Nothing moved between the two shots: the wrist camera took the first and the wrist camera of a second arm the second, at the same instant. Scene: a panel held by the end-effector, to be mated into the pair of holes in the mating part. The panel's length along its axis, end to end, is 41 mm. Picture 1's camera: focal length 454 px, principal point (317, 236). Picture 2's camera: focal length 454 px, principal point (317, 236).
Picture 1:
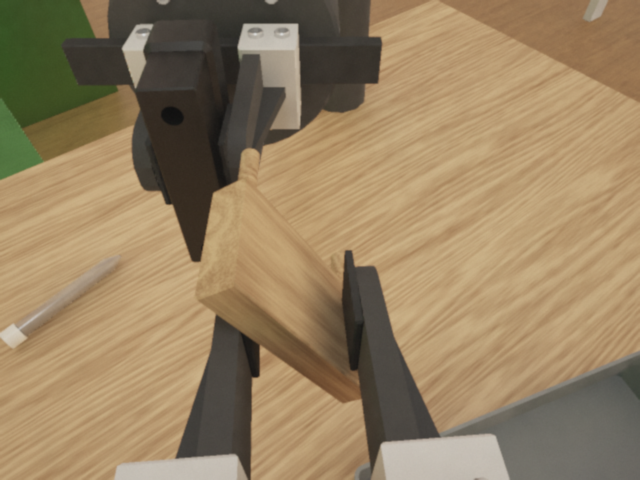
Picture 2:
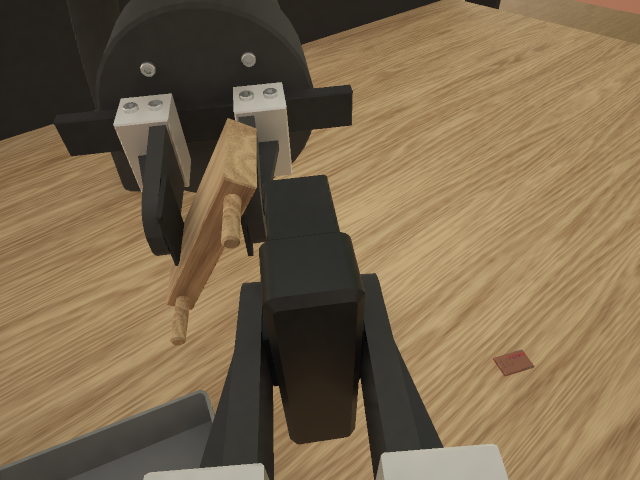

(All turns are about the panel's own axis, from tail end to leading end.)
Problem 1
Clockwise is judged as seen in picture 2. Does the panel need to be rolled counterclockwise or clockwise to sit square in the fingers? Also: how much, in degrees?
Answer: 29.3 degrees counterclockwise
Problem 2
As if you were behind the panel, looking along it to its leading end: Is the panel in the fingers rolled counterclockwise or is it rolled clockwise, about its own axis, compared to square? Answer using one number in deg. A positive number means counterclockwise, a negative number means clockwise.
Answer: +29.3
